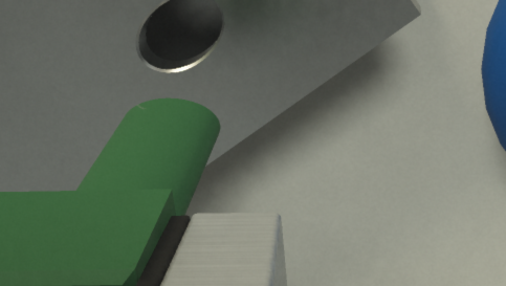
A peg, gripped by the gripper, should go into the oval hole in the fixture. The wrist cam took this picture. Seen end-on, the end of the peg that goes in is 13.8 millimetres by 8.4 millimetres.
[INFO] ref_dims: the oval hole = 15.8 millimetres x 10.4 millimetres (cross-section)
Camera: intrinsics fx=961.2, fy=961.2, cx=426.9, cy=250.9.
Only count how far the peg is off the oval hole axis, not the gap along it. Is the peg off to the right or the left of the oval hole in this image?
The right

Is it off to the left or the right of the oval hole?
right

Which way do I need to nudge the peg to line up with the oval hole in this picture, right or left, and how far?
Left, 3.8 mm

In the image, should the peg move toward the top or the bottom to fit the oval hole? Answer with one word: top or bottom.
top

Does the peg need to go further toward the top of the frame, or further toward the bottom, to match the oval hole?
Further toward the top

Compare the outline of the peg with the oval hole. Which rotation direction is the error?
Clockwise

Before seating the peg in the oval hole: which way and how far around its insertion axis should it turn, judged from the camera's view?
counterclockwise 34°

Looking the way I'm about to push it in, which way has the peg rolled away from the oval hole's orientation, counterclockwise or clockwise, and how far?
Clockwise, 34°.

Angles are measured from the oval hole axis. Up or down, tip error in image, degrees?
Up 2°

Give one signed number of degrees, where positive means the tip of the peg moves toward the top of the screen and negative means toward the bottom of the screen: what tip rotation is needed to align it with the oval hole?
-2

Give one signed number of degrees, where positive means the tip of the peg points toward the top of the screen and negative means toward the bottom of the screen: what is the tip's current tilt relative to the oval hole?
2
